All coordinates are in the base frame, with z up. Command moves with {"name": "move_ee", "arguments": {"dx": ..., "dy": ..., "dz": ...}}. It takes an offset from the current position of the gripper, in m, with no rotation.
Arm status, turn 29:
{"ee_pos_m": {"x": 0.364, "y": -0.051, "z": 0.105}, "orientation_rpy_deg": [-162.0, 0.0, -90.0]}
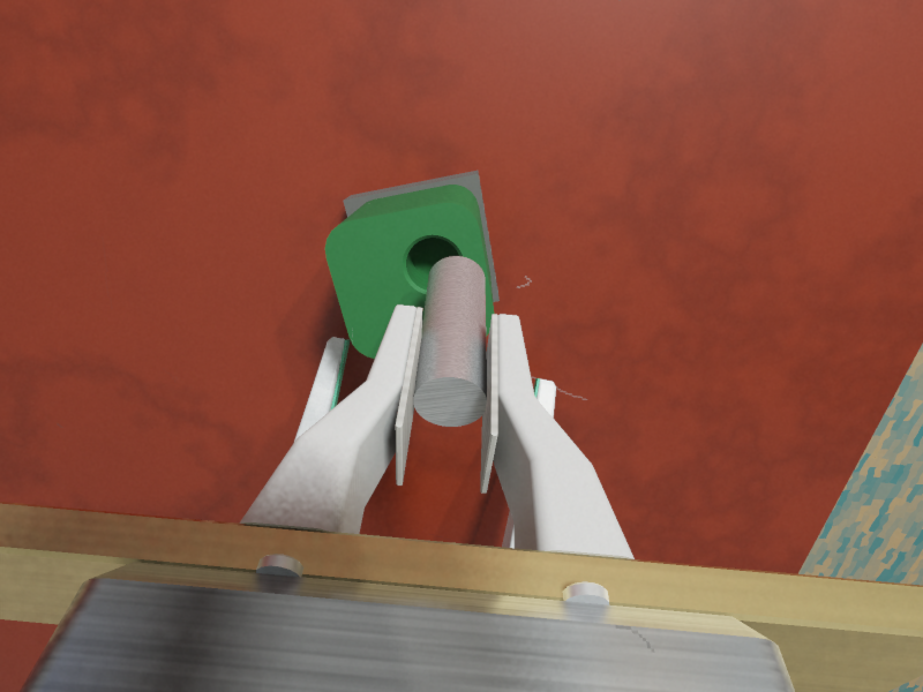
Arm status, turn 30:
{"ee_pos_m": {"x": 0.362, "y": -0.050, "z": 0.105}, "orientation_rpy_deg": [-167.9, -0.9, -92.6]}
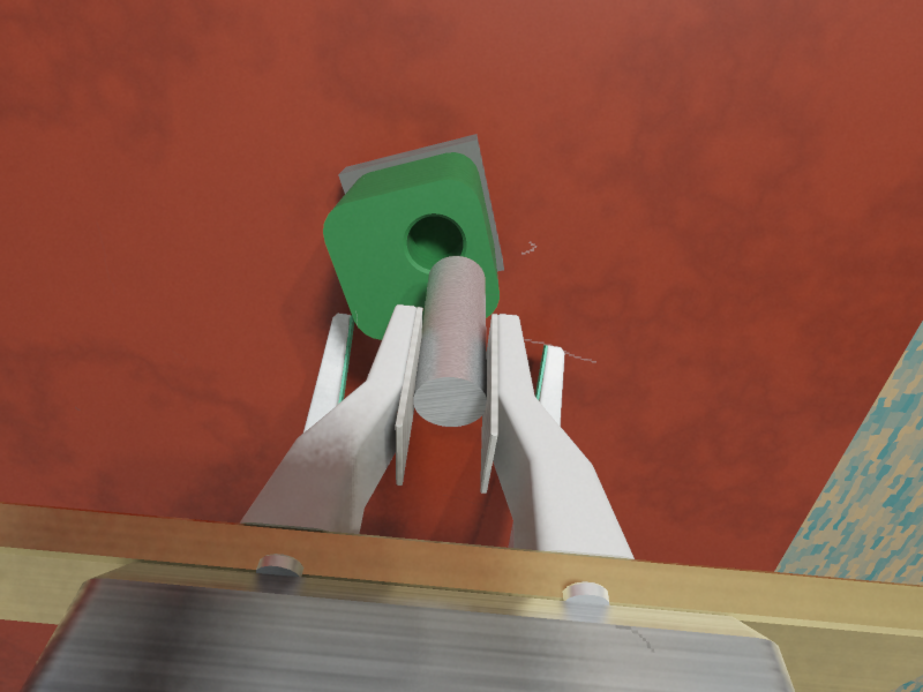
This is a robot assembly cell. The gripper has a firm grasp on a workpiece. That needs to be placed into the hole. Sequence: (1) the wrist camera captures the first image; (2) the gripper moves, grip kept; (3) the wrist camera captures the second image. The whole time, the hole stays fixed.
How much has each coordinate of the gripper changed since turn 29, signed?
{"x": -0.002, "y": 0.001, "z": 0.000}
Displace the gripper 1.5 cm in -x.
{"name": "move_ee", "arguments": {"dx": -0.015, "dy": 0.000, "dz": 0.000}}
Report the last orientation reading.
[-167.9, -0.9, -92.6]
